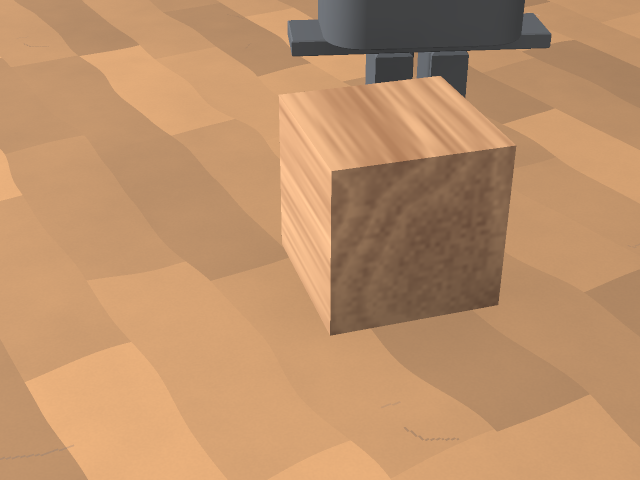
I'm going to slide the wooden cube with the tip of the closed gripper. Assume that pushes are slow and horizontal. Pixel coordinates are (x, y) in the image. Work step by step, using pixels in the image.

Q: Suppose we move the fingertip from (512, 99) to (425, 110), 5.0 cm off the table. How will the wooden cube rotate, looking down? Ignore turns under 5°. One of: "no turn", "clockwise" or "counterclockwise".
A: Center of mass: (388, 199)
Looking along the push, its line passes 2.1 cm right of the center of mass.
Pushing on the right turns it counterclockwise.
Answer: counterclockwise
